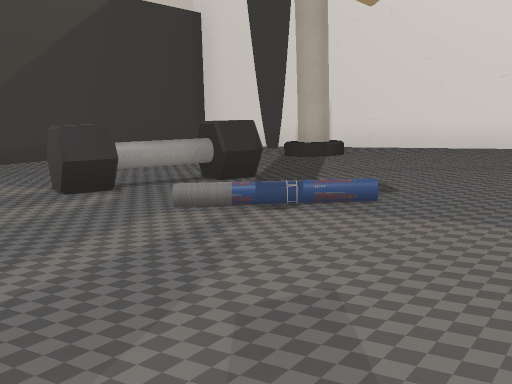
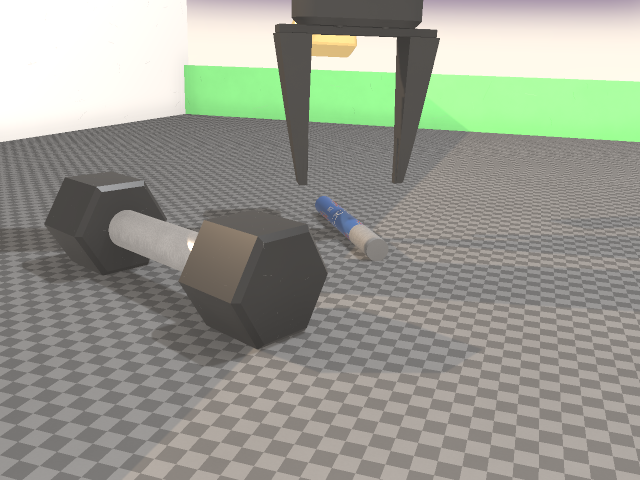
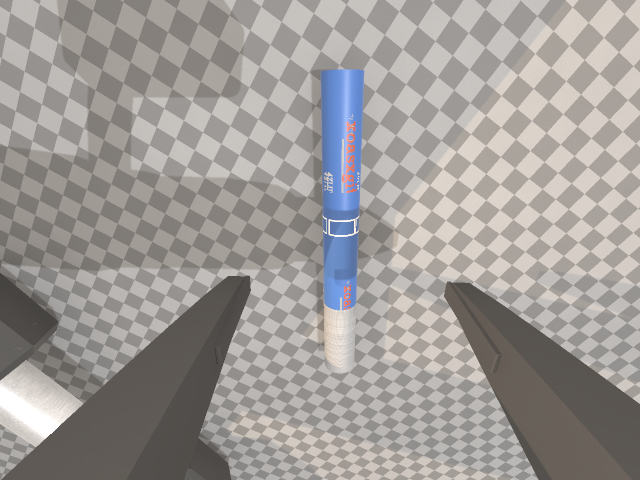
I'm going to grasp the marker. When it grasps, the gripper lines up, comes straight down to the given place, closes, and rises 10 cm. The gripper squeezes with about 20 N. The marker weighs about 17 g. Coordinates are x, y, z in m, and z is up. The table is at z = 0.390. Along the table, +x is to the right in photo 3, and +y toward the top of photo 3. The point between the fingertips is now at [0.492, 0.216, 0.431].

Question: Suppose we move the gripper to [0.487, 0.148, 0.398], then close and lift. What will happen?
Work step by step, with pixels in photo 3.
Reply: Open fingertips: [265, 356] and [394, 360]
Their height above the table: 0.008 m
Way in: clear.
The fingers overlap it by 0.009 m from their tips.
Width at the pads: 0.015 m
Once gripped, the pads press on it head-on.
Weight: about 17 g
Center of mass: [340, 246], 0.068 m horizontally from the middle of where it's gripped
The pads can hold that.
Answer: It's held firmly, and lifts cleanly.
